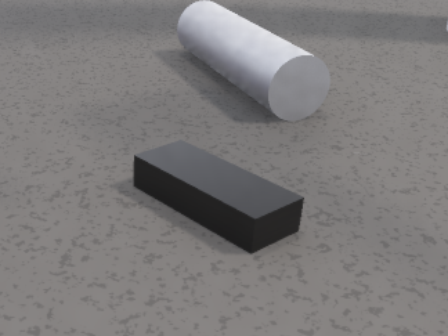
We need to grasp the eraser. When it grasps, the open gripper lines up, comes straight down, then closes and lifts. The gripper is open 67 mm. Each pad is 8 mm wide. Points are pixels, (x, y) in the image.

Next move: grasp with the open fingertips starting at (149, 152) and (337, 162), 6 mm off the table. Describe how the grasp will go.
A finger catches its edge, and pushes it aside.
